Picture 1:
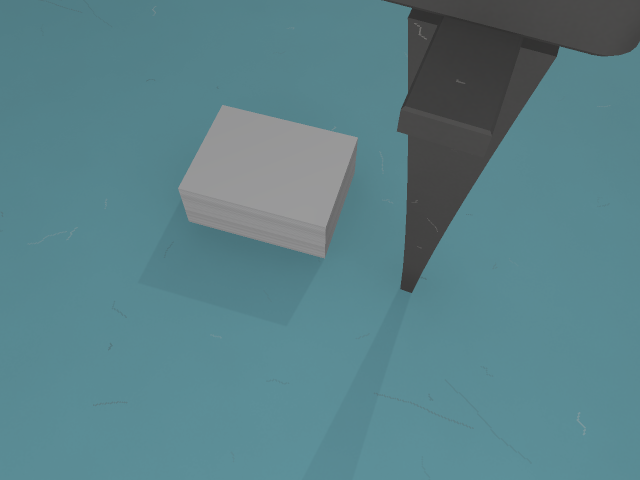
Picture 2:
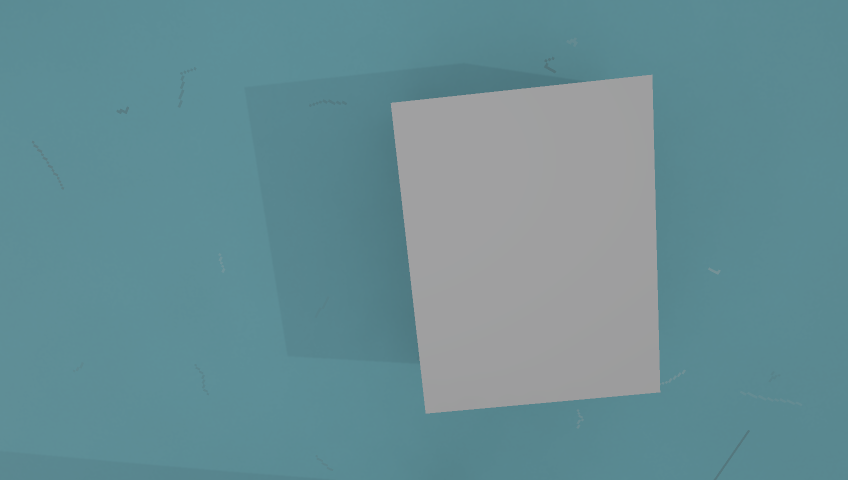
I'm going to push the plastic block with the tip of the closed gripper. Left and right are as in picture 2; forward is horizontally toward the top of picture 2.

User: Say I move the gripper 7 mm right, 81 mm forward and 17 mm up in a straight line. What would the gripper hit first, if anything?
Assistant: The plastic block
